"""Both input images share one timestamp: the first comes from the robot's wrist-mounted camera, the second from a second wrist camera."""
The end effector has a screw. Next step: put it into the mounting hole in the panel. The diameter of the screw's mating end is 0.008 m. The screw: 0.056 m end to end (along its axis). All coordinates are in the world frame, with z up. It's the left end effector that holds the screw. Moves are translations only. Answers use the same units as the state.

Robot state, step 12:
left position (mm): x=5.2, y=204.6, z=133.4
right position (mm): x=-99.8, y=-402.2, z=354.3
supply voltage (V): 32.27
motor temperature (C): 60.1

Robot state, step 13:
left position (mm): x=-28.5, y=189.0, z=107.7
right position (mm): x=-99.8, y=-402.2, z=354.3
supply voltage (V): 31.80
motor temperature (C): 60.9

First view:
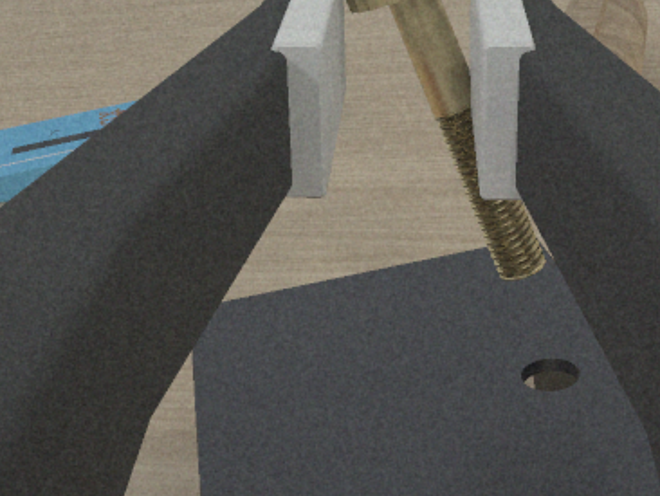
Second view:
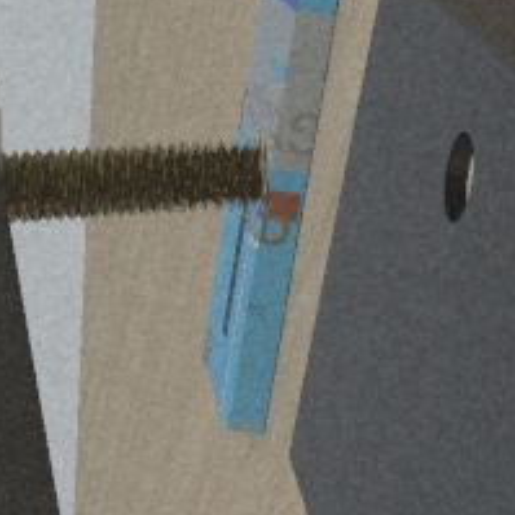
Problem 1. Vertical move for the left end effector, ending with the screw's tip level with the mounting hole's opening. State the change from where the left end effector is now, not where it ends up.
x=0.0, y=0.0, z=-19.1
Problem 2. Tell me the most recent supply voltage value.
31.80 V
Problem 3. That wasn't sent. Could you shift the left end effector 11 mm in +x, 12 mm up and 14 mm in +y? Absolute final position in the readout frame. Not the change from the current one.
x=-17.5, y=203.0, z=119.7
